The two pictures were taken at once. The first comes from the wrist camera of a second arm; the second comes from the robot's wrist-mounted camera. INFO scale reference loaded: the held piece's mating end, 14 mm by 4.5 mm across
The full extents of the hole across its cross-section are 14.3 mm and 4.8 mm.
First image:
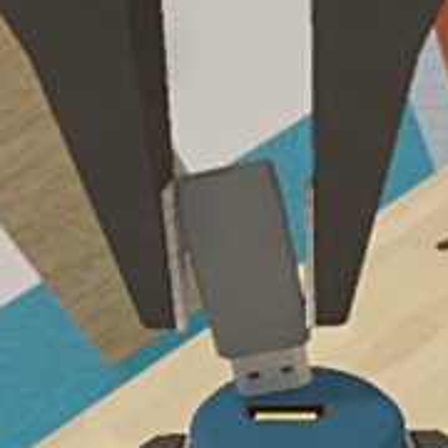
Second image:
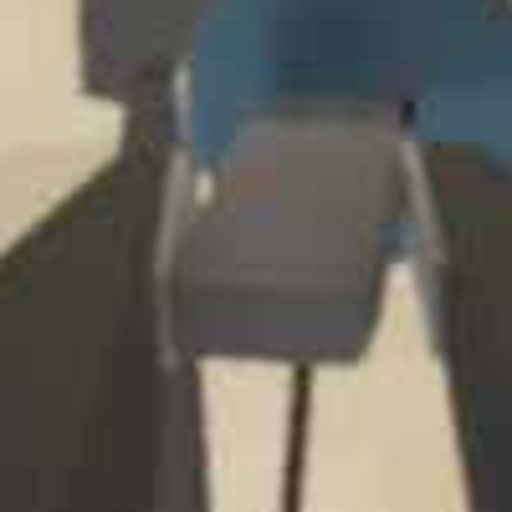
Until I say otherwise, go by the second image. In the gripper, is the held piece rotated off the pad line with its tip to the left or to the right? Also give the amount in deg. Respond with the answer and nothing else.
10° right

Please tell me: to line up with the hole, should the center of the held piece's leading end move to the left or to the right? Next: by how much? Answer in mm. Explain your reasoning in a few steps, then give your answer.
Tip at (334, 118), hole at (349, 120)
Gap along the axis ≈ 4.4 mm
Pushed straight in, it lands at (332, 102)
Its miss has a component of 14.5 px to the left
Scale that way ≈ 9.05 px/mm
Offset = 14.5 / 9.05 = 1.6 mm
=> 1.6 mm right

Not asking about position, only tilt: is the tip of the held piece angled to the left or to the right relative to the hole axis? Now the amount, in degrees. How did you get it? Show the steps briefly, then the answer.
Tip at (334, 118)
30 mm back along its center line: (288, 258)
If it were straight, that would be at (350, 257)
The difference has a component of 61.9 px to the left
At about 11.66 px/mm, that's 61.9 / 11.66 = 5.3 mm
Its tail end leans asin(5.3 / 30) = 10° that way, so its tip points to the right
=> 10° right

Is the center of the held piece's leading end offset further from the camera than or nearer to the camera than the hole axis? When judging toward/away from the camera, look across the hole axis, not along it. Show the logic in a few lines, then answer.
The second image: tip at (334, 118), hole at (349, 120)
The first image: tip at (275, 386), hole at (285, 412)
Let g be the gap along the axis, d the offset away from the second image's camera, and s the offset to the right in the second image
s ≈ -1.6 mm
In the second image it looks -0.5 mm out along the axis: 0.41 g + 0.91 d + 0.01 s = -0.5
In the first image it looks 5.0 mm out along the axis: 0.84 g - 0.54 d + 0.04 s = 5.0
Solving: g = 4.4 mm, d = -2.5 mm
=> Nearer

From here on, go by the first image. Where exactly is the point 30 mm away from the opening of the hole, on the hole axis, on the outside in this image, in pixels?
(281, 259)

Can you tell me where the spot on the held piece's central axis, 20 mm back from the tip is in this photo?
(251, 288)

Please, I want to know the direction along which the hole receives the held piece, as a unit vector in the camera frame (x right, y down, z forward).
[0.01, 0.89, 0.45]

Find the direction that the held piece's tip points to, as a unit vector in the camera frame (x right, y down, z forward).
[0.19, 0.87, 0.45]

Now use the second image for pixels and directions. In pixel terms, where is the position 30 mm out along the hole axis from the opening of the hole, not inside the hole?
(369, 255)

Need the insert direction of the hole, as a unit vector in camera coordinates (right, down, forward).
[-0.01, -0.30, 0.95]

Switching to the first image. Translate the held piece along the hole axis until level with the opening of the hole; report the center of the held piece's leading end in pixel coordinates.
(276, 406)
